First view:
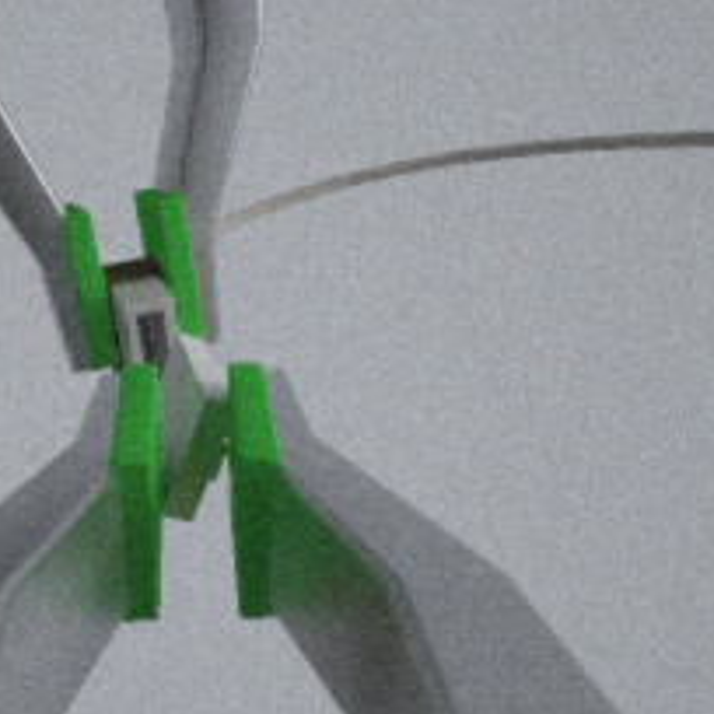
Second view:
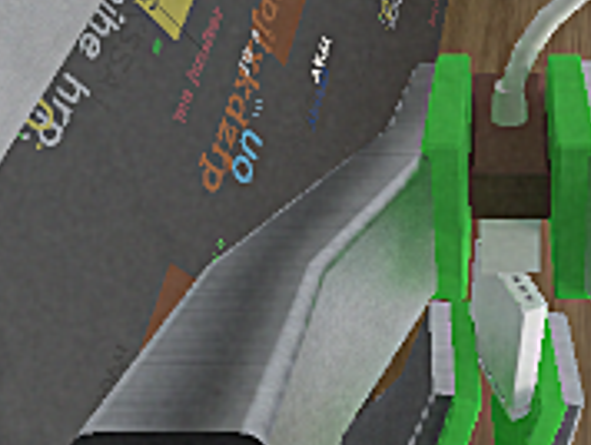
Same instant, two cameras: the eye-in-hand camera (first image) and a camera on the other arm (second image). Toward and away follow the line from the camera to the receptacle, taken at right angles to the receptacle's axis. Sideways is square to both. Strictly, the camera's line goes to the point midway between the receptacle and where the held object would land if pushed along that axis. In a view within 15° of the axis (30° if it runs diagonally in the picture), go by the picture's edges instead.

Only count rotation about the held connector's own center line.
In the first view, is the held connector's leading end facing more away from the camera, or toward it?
away

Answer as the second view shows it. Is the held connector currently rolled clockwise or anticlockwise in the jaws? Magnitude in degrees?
anticlockwise, 21°

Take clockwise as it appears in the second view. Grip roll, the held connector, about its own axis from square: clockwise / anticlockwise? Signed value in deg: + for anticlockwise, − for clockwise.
21

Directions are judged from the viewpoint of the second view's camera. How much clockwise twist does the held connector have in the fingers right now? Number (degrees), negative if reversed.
-21
